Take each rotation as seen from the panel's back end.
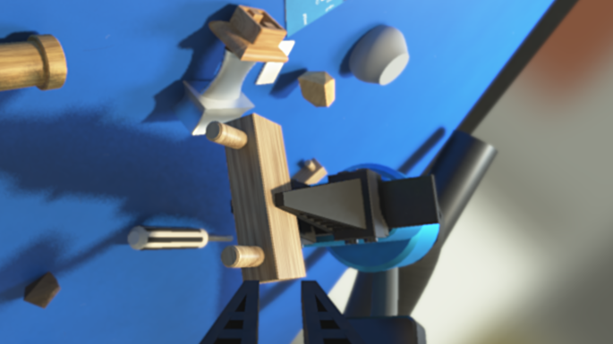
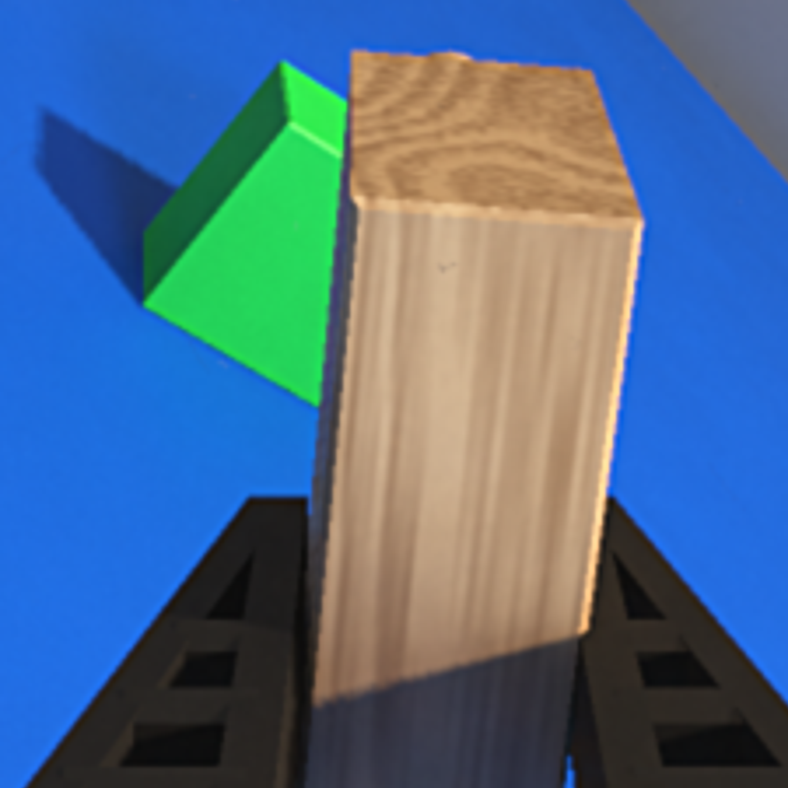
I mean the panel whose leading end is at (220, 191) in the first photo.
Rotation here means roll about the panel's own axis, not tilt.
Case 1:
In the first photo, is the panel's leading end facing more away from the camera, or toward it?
toward
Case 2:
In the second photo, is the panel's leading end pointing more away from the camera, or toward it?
away
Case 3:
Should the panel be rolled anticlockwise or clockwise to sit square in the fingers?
anticlockwise
